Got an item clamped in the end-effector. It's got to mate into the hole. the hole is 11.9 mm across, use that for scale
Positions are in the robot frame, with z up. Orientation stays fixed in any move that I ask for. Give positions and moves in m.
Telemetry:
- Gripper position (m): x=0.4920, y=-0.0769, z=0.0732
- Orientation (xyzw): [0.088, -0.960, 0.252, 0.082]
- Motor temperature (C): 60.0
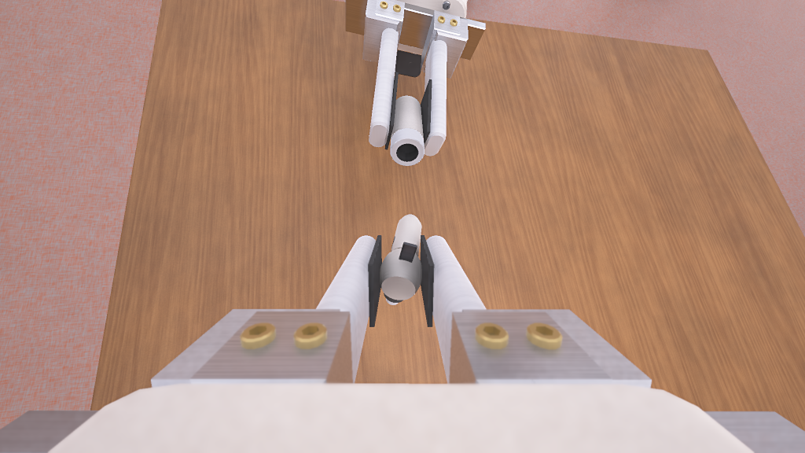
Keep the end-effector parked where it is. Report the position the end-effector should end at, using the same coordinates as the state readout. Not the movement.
x=0.4920, y=-0.0769, z=0.0732
